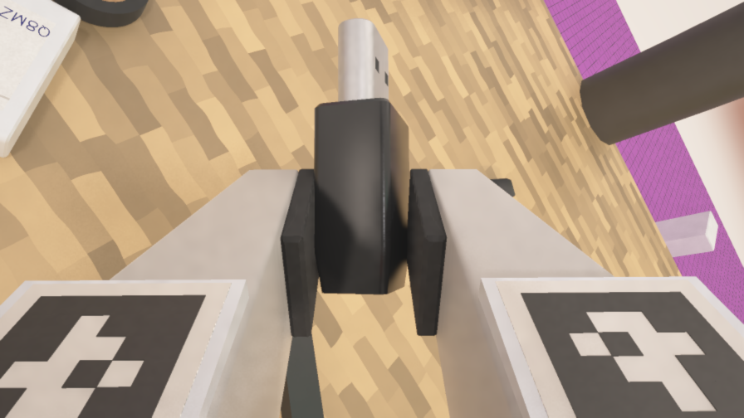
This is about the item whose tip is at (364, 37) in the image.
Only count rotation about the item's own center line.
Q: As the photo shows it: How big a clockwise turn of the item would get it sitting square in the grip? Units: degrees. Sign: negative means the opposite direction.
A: 16
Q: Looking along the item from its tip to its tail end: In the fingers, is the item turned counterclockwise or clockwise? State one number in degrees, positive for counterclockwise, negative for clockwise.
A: -16
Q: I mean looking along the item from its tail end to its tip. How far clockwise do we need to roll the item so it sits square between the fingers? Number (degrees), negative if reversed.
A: 16
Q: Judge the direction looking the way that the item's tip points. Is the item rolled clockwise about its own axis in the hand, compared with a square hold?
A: no
